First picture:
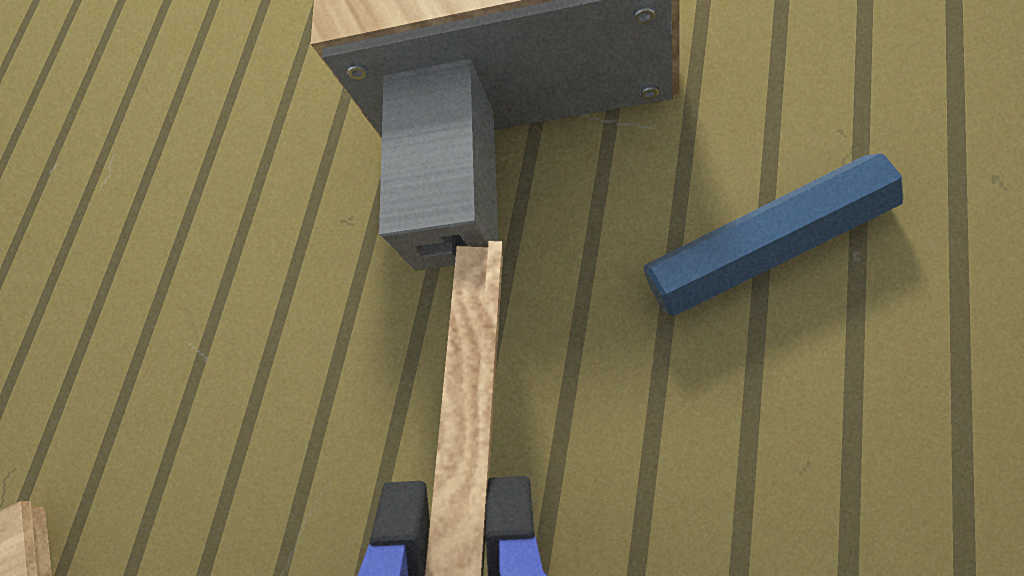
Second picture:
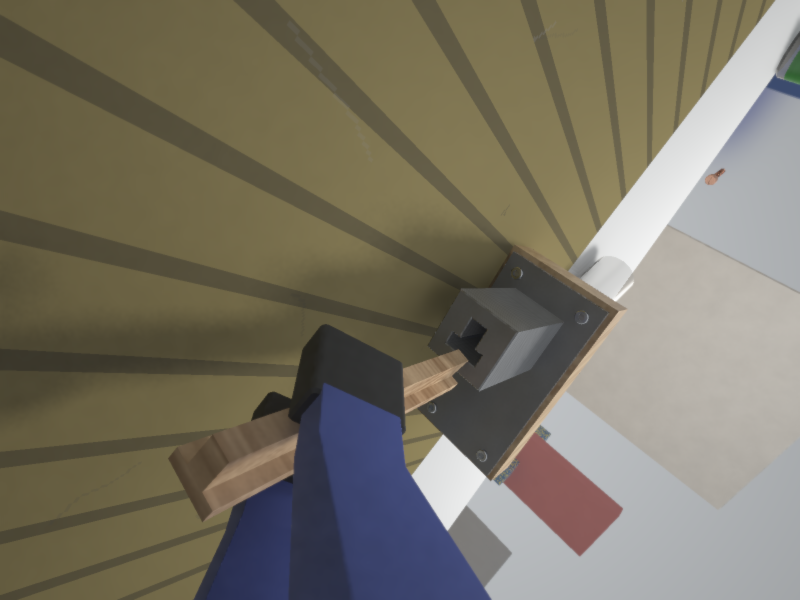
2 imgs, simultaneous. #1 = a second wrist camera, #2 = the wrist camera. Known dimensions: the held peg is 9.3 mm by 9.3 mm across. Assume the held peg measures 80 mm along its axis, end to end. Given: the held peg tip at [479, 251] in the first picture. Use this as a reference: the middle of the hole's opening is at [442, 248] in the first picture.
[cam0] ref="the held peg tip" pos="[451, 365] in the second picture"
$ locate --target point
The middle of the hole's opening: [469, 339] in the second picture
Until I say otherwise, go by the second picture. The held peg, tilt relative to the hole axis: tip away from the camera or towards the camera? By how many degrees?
7° away
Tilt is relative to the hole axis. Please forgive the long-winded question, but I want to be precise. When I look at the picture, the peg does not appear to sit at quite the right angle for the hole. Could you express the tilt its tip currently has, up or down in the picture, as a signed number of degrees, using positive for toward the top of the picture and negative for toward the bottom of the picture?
+2°
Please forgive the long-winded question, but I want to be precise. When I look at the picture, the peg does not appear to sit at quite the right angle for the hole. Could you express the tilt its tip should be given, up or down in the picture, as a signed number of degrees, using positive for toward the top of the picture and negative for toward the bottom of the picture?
-2°
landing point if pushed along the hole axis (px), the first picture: [479, 242]
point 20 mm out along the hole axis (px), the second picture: [430, 347]
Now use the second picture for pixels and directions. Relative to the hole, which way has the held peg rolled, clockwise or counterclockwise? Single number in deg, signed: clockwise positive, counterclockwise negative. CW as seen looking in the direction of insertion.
+13
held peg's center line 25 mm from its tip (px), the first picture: [470, 365]
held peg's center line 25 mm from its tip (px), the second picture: [410, 383]
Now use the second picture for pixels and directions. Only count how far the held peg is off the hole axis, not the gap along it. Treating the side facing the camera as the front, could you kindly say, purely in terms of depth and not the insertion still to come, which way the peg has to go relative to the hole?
Toward the front
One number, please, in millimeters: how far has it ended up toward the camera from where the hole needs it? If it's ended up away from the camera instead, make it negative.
-6.1 mm
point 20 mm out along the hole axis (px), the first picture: [443, 339]
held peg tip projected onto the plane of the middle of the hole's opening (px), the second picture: [455, 364]
